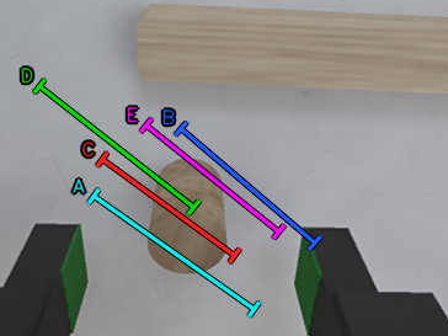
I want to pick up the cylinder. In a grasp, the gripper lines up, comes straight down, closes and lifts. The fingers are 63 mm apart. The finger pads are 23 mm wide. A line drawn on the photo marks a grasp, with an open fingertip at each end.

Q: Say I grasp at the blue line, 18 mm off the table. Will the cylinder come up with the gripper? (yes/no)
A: no
